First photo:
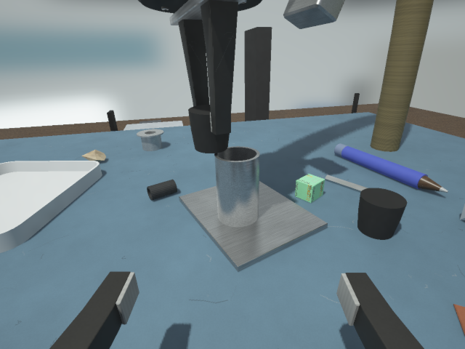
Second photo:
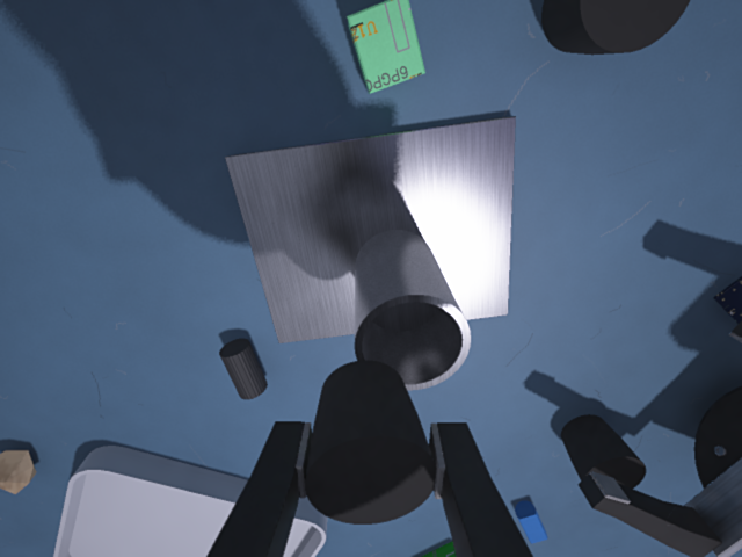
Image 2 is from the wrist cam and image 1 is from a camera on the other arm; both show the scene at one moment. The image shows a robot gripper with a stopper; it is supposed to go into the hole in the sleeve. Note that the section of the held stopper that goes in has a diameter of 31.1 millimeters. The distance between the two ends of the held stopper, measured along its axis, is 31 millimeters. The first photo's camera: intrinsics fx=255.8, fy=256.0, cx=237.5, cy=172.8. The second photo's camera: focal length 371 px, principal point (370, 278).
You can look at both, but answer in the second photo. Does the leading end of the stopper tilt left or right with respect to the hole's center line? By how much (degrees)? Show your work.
Leading end at (363, 393)
30 mm back along its center line: (371, 479)
If it were straight, that would be at (365, 480)
The difference has a component of 6.5 px right
At about 3.98 px/mm, that's 6.5 / 3.98 = 1.6 mm
Its tail end leans asin(1.6 / 30) = 3° that way, so its leading end points left
Final answer: Left, 3°
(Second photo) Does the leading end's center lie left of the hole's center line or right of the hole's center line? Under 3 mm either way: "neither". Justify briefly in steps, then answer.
Leading end at (363, 393), hole at (412, 345)
Gap along the axis ≈ 3.3 mm
Pushed straight in, it lands at (363, 386)
Its miss has a component of 53.4 px left
Scale that way ≈ 3.1 px/mm
Offset = 53.4 / 3.1 = 17.2 mm
Final answer: Left
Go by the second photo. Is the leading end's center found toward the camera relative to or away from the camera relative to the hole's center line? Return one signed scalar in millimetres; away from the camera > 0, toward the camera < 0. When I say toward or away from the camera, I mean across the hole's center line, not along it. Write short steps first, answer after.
The second photo: leading end at (363, 393), hole at (412, 345)
The first photo: leading end at (211, 147), hole at (237, 153)
Let g be the gap along the axis, d the offset away from the second photo's camera, and s the offset to the right in the second photo
s ≈ -17.2 mm
In the second photo it looks 11.8 mm out along the axis: 0.61 g + 0.79 d + 0.1 s = 11.8
In the first photo it looks 5.7 mm out along the axis: 0.94 g - 0.17 d - 0.3 s = 5.7
Solving: g = 3.2 mm, d = 14.6 mm
Final answer: 14.6
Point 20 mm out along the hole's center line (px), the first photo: (236, 129)
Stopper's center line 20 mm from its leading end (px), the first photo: (210, 123)
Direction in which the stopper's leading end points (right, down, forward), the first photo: [-0.01, 0.89, 0.46]
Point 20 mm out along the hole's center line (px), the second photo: (422, 391)
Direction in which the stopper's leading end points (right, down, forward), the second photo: [-0.09, -0.43, 0.90]
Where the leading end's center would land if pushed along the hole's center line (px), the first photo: (211, 150)
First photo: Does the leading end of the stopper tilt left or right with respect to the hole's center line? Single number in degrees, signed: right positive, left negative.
-1
